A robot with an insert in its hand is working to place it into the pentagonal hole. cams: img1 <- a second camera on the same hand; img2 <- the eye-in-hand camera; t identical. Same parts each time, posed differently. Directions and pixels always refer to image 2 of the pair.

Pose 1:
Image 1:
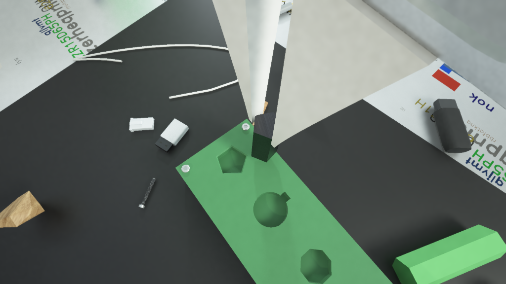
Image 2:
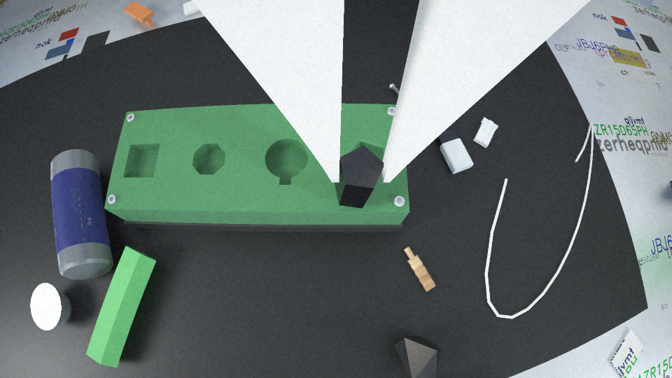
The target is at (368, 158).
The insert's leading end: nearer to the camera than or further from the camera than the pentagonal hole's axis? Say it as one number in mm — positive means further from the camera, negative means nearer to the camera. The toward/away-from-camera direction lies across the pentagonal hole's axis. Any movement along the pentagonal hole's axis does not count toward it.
-23.2
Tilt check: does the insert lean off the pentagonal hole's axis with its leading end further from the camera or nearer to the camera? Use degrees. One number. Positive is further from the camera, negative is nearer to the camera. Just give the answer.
+3
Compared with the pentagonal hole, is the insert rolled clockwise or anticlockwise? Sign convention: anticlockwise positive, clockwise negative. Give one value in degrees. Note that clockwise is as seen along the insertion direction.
-25
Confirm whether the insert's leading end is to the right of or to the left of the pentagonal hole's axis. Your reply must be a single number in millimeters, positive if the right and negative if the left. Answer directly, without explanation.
-4.3

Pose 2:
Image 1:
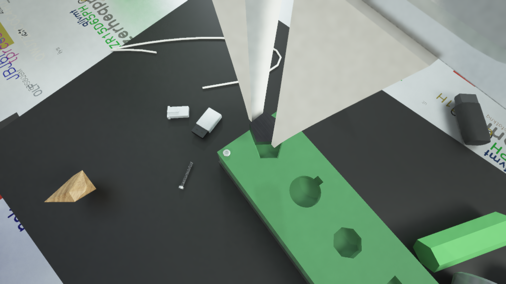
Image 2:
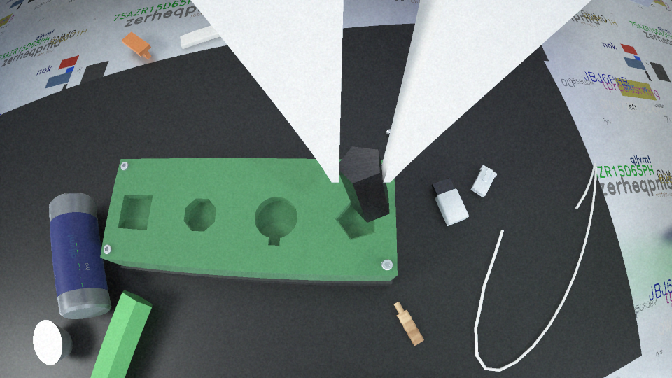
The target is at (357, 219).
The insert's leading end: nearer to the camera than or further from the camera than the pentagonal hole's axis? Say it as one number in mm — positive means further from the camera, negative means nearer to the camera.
+3.6
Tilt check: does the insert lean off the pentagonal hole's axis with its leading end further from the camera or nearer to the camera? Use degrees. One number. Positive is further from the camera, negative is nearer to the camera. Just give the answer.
-7
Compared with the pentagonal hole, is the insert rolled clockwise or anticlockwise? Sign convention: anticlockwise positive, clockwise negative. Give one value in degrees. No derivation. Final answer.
+1
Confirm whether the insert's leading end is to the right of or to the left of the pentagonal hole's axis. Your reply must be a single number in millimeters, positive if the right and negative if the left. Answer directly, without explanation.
+5.6

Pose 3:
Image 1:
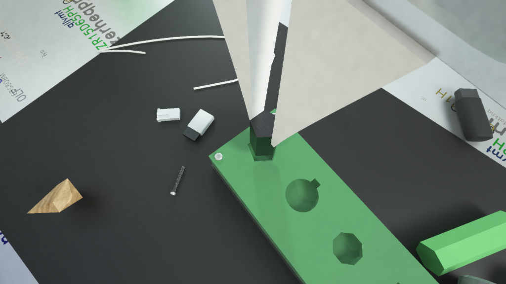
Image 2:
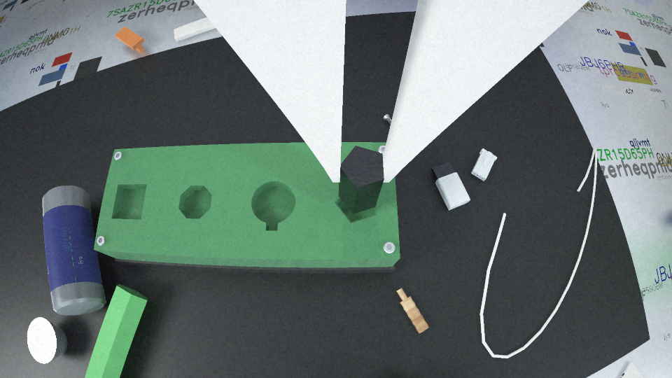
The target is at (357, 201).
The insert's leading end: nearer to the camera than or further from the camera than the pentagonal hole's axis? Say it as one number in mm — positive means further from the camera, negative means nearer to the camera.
0.0
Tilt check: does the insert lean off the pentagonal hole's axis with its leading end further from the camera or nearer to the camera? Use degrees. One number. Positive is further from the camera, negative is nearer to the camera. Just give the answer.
0
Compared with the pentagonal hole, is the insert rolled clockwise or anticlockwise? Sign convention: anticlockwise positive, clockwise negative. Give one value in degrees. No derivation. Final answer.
0
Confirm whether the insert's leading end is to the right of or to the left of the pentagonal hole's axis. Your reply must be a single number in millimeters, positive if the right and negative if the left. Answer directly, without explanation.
0.0
